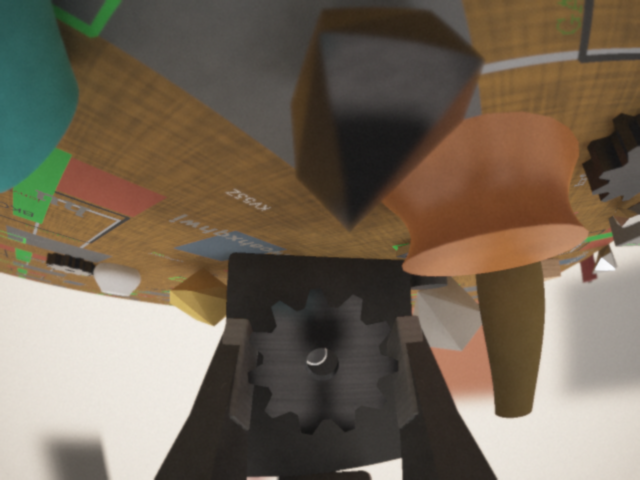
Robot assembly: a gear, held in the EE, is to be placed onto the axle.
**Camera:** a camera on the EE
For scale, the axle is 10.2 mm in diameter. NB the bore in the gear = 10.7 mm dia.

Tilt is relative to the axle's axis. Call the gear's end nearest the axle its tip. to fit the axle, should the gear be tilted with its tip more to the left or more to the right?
left

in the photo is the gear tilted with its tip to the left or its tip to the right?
right

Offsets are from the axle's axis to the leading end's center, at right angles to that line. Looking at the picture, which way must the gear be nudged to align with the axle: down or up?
Up

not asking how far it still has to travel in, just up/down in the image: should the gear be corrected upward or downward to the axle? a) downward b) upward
b
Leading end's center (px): (322, 360)
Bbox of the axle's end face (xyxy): [304, 342, 325, 363]
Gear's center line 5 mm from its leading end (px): (322, 362)
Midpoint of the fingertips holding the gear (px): (322, 334)
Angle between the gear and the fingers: 58°
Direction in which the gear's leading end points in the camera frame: [0.01, 0.30, 0.95]

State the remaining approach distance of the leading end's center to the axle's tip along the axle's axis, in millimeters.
Can't tell exactly from nearly end-on: roughly 9 to 22 mm. A side view would help.
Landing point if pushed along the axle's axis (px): (315, 357)
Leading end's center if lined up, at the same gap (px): (322, 355)
